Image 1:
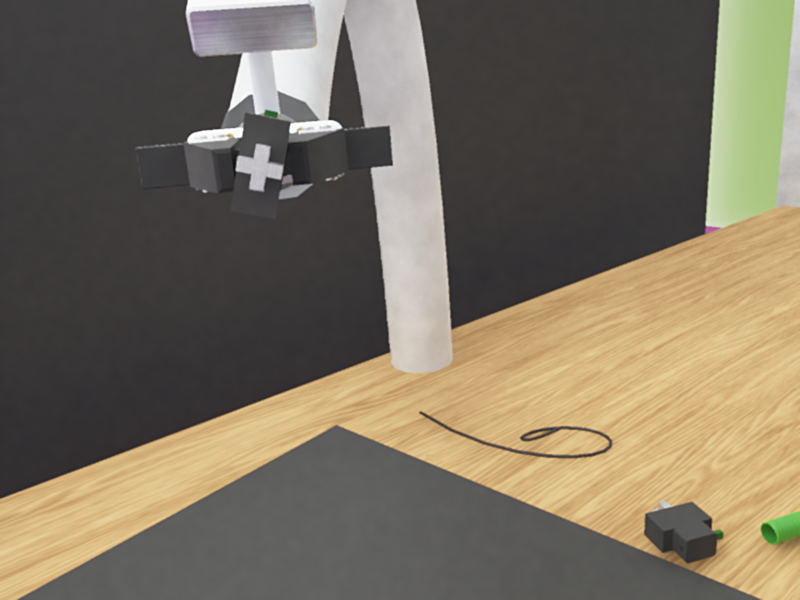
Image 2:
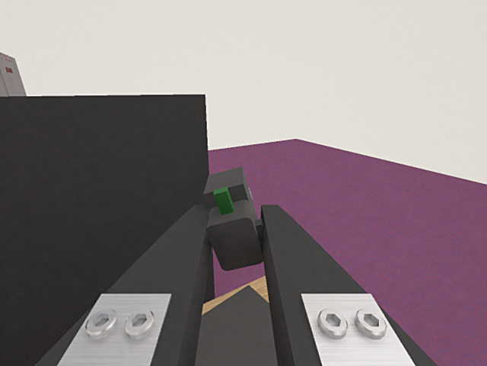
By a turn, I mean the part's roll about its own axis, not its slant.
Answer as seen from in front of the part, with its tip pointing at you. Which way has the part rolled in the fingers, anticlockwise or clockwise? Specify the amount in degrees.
16.3 deg clockwise
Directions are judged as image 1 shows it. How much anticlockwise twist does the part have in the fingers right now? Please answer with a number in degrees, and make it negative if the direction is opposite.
-16.3
